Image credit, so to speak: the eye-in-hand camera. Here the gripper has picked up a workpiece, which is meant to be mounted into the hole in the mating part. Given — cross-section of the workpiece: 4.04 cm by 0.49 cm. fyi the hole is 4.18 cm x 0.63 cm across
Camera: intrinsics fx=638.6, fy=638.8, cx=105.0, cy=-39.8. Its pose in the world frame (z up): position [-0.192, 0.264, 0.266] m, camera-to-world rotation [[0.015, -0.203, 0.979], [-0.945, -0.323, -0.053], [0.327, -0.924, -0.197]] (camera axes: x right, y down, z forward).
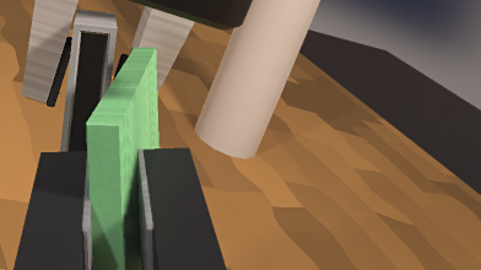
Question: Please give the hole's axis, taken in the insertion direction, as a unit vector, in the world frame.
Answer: [0.99, -0.03, -0.15]
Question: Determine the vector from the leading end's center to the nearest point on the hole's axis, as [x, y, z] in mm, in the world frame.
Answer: [0.0, 14.5, -2.6]
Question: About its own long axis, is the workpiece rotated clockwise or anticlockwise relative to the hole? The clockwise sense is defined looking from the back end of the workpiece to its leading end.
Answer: Anticlockwise
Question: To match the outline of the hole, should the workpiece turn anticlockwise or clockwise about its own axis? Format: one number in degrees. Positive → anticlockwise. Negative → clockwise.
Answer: -8
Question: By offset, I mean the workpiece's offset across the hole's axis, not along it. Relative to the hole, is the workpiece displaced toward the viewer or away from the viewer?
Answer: Away from the viewer
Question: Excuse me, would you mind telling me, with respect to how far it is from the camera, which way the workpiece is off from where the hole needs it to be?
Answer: Too far from the camera
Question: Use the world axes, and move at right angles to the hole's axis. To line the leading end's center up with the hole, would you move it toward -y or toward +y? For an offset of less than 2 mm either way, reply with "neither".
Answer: +y
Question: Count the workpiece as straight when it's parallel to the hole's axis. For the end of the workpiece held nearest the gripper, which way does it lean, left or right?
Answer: left
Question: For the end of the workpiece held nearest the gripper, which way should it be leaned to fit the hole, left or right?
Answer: right
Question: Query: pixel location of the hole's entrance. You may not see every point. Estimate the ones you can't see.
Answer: (84, 123)
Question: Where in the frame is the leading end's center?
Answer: (148, 134)
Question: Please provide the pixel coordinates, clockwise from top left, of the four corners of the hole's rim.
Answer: (81, 32), (108, 35), (88, 213), (61, 210)
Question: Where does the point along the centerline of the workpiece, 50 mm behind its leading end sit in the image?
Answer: (115, 238)
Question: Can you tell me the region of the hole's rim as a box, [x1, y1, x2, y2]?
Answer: [61, 32, 108, 213]
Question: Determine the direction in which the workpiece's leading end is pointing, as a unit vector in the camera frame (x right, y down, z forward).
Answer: [0.16, -0.05, 0.98]
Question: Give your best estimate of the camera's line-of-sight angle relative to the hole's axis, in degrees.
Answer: 17°
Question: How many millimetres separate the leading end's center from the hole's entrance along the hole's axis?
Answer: 0.6 mm
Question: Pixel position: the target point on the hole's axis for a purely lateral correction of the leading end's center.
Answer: (84, 124)
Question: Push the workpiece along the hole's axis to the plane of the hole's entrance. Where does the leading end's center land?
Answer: (147, 133)
